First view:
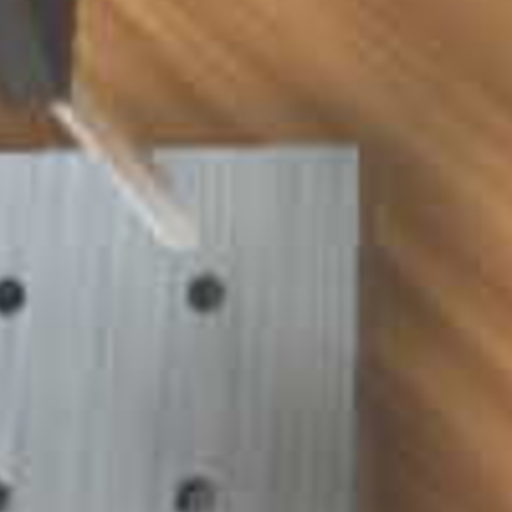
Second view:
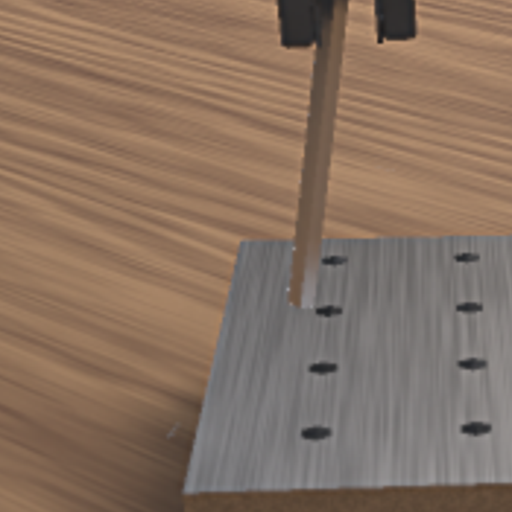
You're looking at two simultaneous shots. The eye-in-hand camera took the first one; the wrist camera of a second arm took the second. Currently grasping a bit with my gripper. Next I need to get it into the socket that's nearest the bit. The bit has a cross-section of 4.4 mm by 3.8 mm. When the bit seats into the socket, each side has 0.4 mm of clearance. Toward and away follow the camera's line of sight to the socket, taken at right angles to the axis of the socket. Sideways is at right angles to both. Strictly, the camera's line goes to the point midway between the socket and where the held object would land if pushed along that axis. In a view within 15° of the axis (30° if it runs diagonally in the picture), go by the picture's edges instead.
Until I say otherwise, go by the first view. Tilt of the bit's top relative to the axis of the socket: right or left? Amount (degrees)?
Left, 5°
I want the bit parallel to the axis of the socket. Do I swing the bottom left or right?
Left
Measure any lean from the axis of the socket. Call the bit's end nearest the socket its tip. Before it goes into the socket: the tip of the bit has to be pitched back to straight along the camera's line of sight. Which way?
Away from the lens
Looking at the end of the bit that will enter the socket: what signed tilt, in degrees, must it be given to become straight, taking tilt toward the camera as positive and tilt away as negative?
-7°
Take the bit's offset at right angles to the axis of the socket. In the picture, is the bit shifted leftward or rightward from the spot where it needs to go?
It's shifted rightward.
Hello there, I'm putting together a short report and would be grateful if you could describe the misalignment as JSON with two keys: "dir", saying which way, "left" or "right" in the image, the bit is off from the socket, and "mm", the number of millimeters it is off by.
{"dir": "right", "mm": 1}
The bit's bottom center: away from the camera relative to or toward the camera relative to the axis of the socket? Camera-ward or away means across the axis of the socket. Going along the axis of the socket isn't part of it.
Toward
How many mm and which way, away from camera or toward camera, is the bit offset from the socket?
2 mm toward the camera.
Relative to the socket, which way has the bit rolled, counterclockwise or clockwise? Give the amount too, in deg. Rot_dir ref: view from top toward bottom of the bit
Hard to tell from this view: probably between 20° clockwise and 14° counterclockwise. A closer look or another angle would help.
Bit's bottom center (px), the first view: [183, 234]
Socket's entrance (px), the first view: [205, 293]
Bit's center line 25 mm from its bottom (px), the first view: [88, 111]
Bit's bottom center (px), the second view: [300, 302]
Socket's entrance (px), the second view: [316, 433]
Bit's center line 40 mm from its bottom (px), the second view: [330, 40]
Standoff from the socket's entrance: 20 mm
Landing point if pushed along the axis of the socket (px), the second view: [305, 430]
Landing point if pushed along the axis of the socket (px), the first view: [218, 302]
